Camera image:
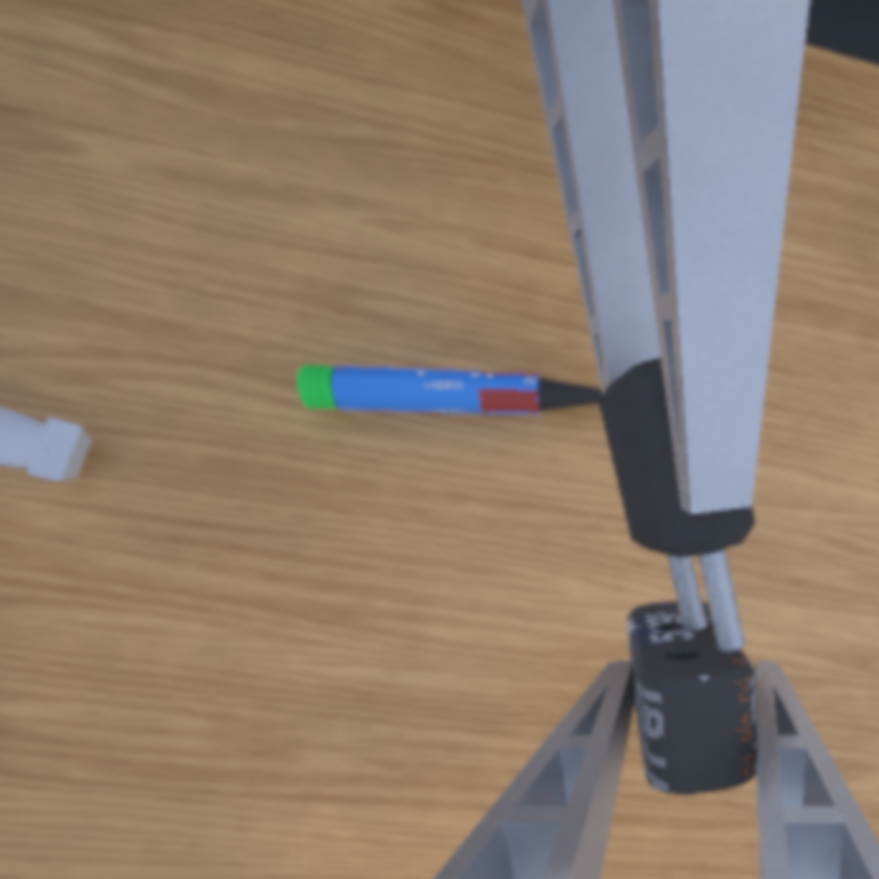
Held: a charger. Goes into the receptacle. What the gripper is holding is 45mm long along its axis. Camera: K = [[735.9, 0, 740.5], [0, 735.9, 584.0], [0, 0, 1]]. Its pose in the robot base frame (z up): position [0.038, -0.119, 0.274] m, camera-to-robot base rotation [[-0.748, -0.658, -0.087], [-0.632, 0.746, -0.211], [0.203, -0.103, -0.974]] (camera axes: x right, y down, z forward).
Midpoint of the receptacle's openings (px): (675, 639)
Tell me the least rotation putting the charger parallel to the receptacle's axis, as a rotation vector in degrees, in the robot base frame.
[-1, -4, -8]
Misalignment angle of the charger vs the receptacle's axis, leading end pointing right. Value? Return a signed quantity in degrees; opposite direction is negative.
+9
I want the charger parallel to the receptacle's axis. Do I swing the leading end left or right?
Left
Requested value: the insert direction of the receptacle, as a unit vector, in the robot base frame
[-0.70, 0.65, -0.30]
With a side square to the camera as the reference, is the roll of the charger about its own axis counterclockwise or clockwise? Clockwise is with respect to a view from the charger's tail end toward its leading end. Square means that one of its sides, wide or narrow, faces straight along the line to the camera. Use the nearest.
Counterclockwise
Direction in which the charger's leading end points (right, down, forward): [0.20, 0.96, 0.18]
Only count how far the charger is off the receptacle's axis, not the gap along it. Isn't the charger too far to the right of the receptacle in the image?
Yes
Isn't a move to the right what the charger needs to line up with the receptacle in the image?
No
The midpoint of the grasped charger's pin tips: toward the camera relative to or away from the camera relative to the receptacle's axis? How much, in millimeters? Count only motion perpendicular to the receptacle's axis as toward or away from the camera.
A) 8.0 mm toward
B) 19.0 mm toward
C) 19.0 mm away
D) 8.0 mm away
A
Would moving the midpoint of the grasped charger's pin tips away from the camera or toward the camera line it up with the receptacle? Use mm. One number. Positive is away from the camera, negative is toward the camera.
+8.0
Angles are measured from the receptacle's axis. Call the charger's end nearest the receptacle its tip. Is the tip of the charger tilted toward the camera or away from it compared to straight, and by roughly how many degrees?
Toward the camera, 2°
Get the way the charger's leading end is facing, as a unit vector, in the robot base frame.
[-0.80, 0.55, -0.24]
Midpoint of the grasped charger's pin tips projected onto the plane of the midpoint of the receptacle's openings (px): (713, 650)
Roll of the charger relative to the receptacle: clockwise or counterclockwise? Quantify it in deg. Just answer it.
Counterclockwise, 11°
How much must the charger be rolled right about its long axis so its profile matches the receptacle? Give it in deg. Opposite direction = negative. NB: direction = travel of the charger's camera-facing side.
-11
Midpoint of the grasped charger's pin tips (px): (713, 638)
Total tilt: 9°
